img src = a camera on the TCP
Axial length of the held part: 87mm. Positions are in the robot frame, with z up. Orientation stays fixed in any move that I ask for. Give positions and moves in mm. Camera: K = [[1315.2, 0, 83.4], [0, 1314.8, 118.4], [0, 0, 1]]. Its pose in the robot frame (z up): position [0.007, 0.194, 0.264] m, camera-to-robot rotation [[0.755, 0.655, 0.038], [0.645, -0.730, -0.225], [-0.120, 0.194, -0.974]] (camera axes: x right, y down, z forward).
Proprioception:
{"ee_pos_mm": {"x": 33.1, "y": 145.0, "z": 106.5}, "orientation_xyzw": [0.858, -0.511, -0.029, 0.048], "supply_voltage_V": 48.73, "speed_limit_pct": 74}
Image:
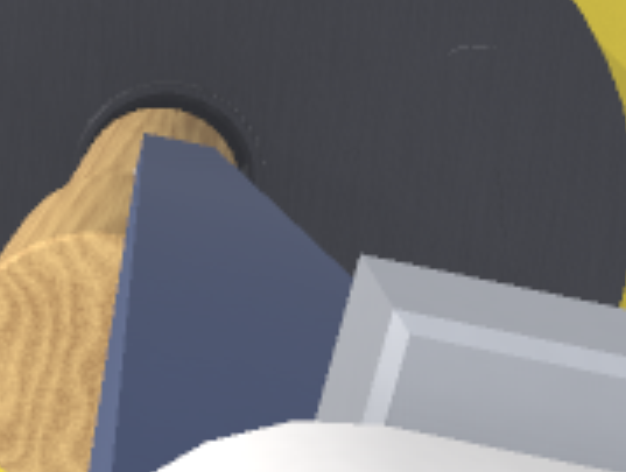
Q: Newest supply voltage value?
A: 48.73 V
